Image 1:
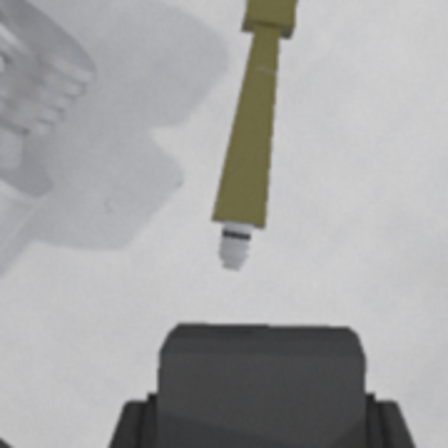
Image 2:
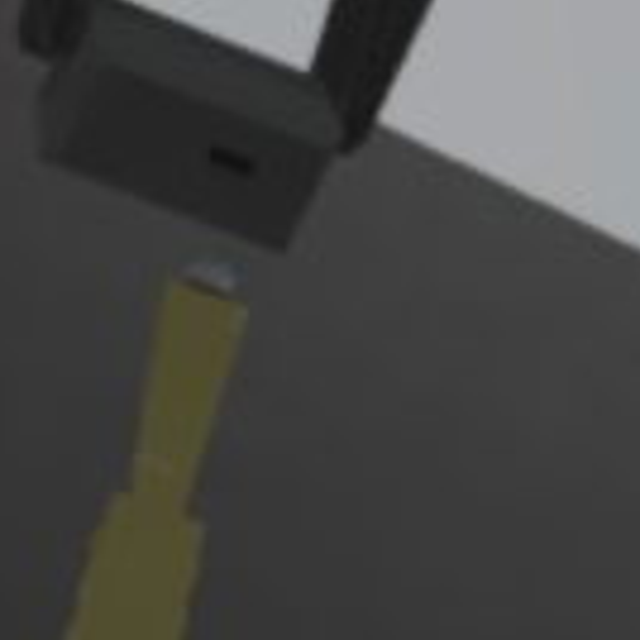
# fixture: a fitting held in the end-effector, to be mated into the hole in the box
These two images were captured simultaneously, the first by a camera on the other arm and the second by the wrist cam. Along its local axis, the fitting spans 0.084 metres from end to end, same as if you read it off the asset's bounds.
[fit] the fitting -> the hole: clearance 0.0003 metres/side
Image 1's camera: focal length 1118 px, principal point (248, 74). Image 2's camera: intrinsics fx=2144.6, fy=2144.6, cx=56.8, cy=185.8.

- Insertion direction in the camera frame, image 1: [-0.01, 1.00, -0.03]
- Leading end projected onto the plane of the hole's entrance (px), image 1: (230, 320)
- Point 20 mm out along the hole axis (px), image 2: (257, 257)
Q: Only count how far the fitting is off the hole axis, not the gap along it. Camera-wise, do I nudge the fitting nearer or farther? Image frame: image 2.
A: nearer
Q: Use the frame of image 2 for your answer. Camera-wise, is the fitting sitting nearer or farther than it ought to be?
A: farther
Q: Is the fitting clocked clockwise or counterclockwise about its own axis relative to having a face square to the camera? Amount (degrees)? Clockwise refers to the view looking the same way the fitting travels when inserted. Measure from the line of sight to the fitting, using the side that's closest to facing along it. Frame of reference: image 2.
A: Unclear from this view: somewhere between 24.0° clockwise and 4.0° counterclockwise. I'd look again from closer, or from another side.
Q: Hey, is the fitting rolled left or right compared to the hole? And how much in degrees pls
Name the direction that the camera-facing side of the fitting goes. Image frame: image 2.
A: Hard to tell from this view: probably between 21.0° left and 7.0° right. I'd look again from closer, or from another side.
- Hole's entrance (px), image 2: (231, 161)
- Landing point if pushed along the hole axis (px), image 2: (206, 233)
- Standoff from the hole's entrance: 0.0064 m
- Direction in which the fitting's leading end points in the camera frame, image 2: [0.20, -0.57, 0.80]
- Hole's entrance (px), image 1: (234, 332)
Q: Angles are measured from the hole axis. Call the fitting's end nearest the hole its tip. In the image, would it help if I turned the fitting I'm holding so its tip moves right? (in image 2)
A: No
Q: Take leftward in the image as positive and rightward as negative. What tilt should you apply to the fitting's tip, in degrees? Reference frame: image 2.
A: 16.1°
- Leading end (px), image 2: (213, 263)
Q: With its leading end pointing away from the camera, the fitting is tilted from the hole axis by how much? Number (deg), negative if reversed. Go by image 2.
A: -9.4
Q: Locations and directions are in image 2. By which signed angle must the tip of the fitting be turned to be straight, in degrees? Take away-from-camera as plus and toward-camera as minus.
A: +9.4°
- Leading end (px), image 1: (230, 269)
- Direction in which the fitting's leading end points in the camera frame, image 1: [-0.15, 0.94, -0.32]
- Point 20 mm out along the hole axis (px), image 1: (236, 164)
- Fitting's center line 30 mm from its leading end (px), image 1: (264, 48)
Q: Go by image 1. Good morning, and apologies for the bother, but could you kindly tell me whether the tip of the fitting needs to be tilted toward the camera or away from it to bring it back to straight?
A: Away
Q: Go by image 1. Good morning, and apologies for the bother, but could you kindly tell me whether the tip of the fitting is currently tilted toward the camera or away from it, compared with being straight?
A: Toward
